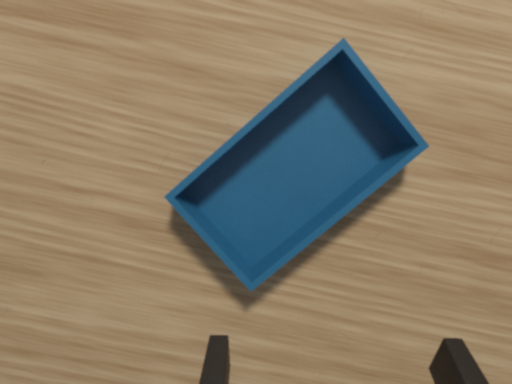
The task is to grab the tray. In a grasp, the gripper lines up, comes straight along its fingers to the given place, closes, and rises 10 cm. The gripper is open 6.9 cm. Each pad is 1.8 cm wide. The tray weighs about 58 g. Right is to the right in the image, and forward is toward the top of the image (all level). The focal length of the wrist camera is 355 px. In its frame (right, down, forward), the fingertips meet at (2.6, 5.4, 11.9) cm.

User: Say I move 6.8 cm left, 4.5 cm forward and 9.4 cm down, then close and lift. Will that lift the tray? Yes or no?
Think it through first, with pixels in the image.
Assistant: Open fingertips: (125, 181) and (243, 182)
Their height above the table: 1.5 cm
Way in: clear.
The fingers overlap it by 1.7 cm from their tips.
Width at the pads: 2.0 cm
Once gripped, the pads press on it about 20° from head-on.
Weight: about 58 g
Center of mass: (291, 168)
The pads can hold that.
Answer: Yes

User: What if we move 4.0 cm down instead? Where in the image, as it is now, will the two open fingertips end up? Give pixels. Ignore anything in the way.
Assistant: (236, 297) and (391, 299)

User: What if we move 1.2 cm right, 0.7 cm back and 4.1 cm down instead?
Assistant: (263, 310) and (415, 312)

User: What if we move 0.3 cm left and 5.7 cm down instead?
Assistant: (232, 282) and (372, 283)

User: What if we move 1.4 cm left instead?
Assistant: (187, 350) and (393, 353)

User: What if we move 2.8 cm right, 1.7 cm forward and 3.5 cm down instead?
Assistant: (302, 265) and (466, 267)

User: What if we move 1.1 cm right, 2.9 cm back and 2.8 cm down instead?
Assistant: (261, 373) and (423, 376)
